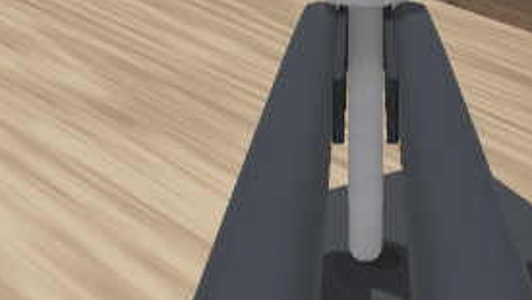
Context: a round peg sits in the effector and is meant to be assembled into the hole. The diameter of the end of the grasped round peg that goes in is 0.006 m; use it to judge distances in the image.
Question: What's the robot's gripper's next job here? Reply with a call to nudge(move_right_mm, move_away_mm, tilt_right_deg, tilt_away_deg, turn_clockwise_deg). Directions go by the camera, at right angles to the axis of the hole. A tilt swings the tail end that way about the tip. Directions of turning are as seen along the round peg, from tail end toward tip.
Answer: nudge(2.8, 1.3, 5, -3, 0)
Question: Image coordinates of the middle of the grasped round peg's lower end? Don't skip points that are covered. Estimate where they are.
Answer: [365, 258]
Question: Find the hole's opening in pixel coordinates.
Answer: [381, 257]
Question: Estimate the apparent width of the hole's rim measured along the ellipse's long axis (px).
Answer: 41 px
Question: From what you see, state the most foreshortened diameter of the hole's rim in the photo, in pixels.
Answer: 24 px
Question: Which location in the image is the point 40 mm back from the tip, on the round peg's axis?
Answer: [365, 48]
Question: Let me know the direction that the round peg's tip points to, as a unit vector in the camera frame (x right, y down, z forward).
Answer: [0.00, 0.97, 0.25]
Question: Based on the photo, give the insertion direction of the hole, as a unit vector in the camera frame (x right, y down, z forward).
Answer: [-0.09, 0.95, 0.31]
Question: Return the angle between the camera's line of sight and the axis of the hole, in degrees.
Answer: 55°
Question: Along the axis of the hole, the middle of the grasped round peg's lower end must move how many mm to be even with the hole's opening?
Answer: 0 mm
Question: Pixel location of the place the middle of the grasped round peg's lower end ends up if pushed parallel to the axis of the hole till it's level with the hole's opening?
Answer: [365, 259]
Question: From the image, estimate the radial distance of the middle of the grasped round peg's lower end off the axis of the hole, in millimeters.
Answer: 3 mm
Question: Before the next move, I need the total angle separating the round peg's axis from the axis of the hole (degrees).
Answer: 6°
